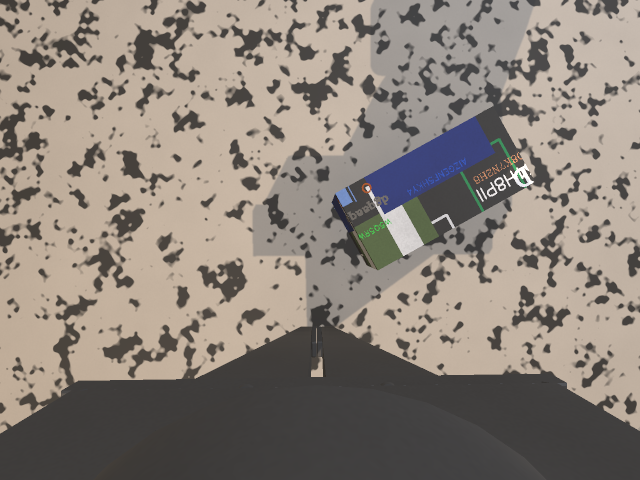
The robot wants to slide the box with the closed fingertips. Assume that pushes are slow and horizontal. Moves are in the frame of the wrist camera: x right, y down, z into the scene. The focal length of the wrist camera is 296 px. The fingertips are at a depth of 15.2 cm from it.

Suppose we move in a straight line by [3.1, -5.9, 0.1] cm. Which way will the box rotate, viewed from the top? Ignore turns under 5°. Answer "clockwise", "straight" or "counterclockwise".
clockwise

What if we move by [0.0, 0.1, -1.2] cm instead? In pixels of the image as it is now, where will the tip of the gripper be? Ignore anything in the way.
[316, 343]

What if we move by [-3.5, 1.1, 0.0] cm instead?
[248, 354]
